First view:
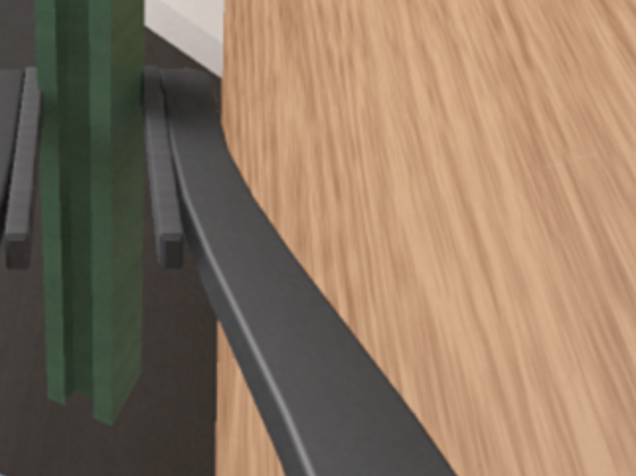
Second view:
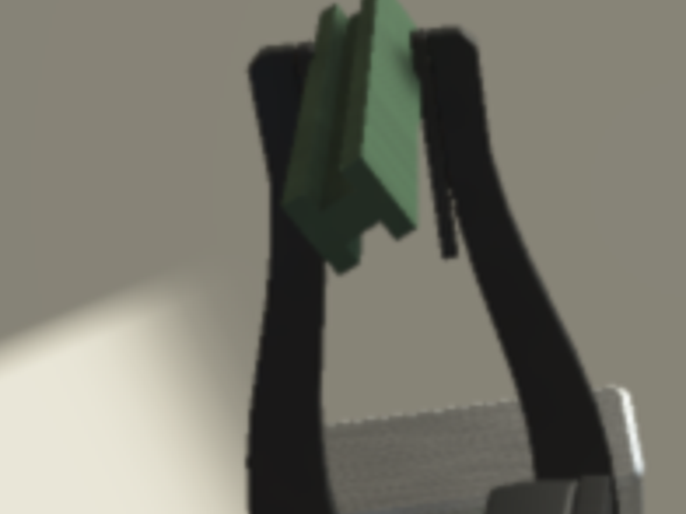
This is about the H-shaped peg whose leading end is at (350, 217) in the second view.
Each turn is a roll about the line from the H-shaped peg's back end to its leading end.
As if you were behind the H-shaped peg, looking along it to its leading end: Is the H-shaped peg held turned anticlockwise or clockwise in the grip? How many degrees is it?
27° clockwise

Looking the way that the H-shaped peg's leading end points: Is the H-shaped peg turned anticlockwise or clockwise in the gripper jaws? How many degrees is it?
27° clockwise
